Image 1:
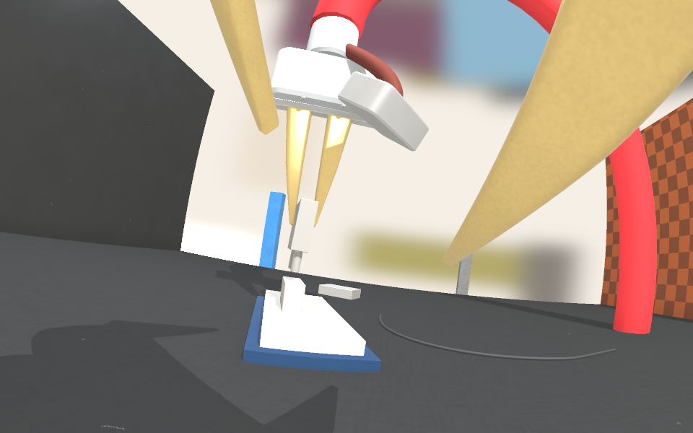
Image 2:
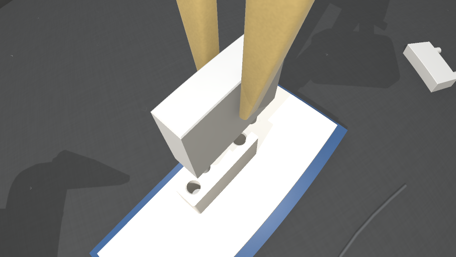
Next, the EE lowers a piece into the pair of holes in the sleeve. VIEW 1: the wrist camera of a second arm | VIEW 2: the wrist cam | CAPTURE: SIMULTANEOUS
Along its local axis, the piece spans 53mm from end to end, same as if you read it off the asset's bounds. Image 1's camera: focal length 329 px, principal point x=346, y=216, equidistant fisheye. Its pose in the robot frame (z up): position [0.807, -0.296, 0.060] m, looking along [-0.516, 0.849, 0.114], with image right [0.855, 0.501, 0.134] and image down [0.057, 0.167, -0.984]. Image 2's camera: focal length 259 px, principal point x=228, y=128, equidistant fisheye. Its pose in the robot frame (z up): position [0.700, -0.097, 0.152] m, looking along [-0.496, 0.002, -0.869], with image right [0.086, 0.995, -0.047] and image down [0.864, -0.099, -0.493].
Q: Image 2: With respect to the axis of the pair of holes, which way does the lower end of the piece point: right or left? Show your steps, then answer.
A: Lower end at x=228, y=142
50 mm back along its center line: x=226, y=76
If it were straight, that would be at x=220, y=70
The difference has a component of 4.8 px right
At about 3.2 px/mm, that's 4.8 / 3.2 = 1.5 mm
Its tail end leans asin(1.5 / 50) = 2° that way, so its lower end points left
So: Left
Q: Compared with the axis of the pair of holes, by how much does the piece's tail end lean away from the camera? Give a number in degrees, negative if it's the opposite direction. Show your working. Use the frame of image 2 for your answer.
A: If it were straight, the piece would be seen about 27° from end-on
It's seen about 24° from end-on
Its tail end leans 27 - 24 = 3° toward the camera, so its lower end points away from the camera
So: -3
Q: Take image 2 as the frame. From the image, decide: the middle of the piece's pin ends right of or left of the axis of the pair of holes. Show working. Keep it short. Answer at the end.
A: Lower end at x=228, y=142, pair of holes at x=217, y=161
Gap along the axis ≈ 6.8 mm
Pushed straight in, it lands at x=228, y=148
Its miss has a component of 13.5 px right
Scale that way ≈ 2.02 px/mm
Offset = 13.5 / 2.02 = 6.7 mm
So: Right
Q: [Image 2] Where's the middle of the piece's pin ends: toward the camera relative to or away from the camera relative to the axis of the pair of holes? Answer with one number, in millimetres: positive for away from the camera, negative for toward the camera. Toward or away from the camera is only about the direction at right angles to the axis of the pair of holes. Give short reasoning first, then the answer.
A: Image 2: lower end at x=228, y=142, pair of holes at x=217, y=161
Image 1: lower end at x=292, y=270, pair of holes at x=293, y=280
Let g be the gap along the axis, d the offset away from image 2's camera, and s the offset to the right in image 2
s ≈ 6.7 mm
In image 2 it looks 7.9 mm out along the axis: 0.39 g + 0.92 d - 0.06 s = 7.9
In image 1 it looks 7.6 mm out along the axis: 0.99 g + 0.06 d + 0.08 s = 7.6
Solving: g = 6.8 mm, d = 6.2 mm
So: +6.2
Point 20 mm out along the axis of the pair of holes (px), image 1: x=296, y=254
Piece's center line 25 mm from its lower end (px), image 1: x=299, y=238
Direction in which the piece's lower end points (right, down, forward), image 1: [-0.19, 0.97, -0.12]
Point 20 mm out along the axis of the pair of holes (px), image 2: x=213, y=143
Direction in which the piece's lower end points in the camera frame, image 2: [0.01, 0.46, 0.89]
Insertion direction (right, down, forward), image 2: [0.05, 0.49, 0.87]
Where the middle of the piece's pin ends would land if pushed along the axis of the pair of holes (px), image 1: x=291, y=279
